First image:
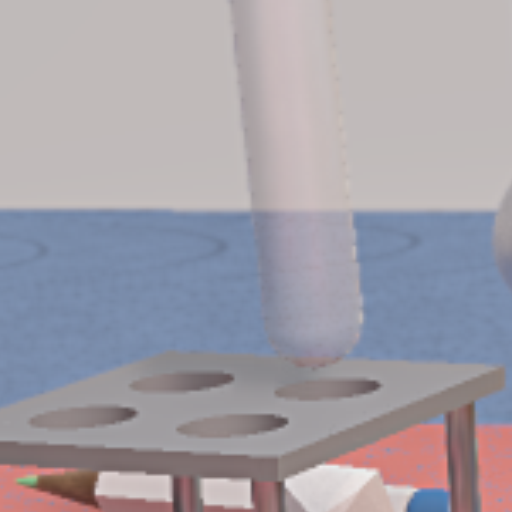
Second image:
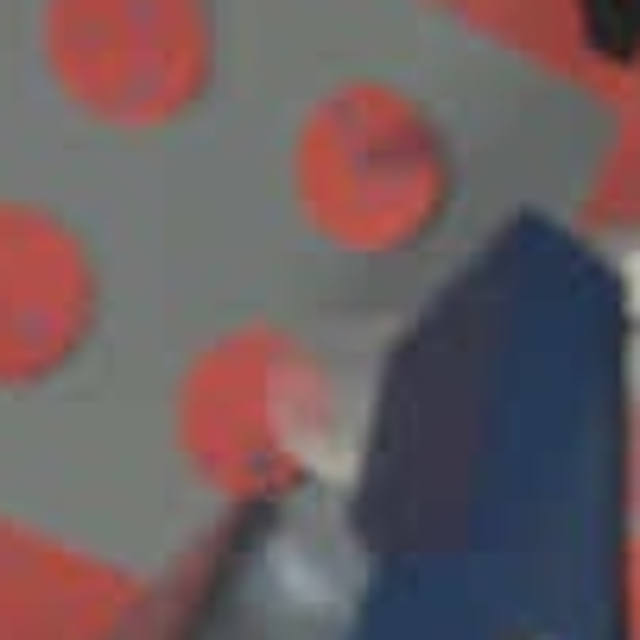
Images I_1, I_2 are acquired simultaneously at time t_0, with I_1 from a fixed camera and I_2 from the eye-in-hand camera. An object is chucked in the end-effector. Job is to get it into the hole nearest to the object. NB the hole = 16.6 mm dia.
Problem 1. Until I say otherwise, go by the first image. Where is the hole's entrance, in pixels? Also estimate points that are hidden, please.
[327, 389]
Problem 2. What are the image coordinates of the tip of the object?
[318, 365]
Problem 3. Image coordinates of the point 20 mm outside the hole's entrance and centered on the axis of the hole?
[319, 262]
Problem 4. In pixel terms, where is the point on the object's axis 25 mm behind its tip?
[301, 210]
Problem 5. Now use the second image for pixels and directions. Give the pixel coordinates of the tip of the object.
[326, 395]
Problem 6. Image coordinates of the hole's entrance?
[262, 414]
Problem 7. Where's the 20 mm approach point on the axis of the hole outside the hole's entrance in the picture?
[337, 429]
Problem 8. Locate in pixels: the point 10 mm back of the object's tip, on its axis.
[359, 398]
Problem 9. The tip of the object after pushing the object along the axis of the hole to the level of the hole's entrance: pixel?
[316, 393]
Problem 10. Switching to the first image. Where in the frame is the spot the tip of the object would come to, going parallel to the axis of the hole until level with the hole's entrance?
[319, 382]
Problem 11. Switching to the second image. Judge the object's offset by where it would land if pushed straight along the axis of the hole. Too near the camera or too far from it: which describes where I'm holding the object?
Too far from it.
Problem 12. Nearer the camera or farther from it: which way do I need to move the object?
Nearer the camera.
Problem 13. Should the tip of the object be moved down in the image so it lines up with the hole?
yes
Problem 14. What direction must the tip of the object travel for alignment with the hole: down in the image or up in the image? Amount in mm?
down, 2.9 mm
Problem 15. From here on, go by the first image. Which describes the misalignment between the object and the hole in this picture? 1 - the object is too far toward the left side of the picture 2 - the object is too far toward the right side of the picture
1
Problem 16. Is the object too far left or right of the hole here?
left
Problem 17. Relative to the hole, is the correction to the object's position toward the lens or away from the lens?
Toward the lens
